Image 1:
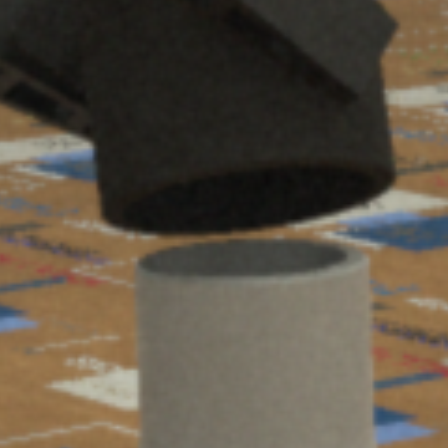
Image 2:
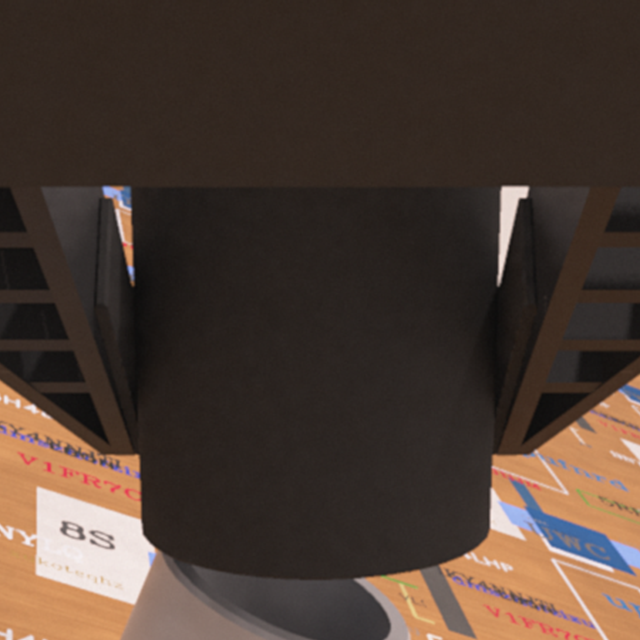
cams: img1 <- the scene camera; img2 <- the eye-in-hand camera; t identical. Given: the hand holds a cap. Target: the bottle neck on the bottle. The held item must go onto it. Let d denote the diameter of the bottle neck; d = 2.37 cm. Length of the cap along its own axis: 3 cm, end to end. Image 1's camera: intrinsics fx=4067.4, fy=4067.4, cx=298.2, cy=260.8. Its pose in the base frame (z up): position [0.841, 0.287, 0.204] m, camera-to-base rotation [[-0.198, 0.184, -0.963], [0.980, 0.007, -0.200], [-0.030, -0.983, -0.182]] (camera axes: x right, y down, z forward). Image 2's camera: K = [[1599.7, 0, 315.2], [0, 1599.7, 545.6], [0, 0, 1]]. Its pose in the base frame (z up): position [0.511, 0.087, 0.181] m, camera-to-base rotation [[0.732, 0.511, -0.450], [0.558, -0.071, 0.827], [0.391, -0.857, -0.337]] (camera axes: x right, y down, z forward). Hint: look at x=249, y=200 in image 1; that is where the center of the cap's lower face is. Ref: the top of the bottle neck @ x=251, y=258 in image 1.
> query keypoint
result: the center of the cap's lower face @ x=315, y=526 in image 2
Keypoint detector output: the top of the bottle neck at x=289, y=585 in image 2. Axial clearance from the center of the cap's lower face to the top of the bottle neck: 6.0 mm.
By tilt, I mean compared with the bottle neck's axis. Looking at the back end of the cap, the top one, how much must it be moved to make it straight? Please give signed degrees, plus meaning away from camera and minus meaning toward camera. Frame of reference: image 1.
-23°

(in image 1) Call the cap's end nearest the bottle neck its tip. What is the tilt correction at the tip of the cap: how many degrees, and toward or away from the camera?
23° away from the camera

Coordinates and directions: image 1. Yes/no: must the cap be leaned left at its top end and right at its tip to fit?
no
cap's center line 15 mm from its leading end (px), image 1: x=230, y=56
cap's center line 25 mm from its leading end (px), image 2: x=315, y=233
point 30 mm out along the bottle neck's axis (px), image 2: x=431, y=272
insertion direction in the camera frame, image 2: [-0.39, 0.86, 0.34]
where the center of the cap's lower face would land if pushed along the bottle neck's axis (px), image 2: x=289, y=585
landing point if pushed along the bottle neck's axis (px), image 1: x=251, y=258

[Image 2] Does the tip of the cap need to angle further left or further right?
Further left

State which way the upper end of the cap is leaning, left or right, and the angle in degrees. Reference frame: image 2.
Left, 23 degrees
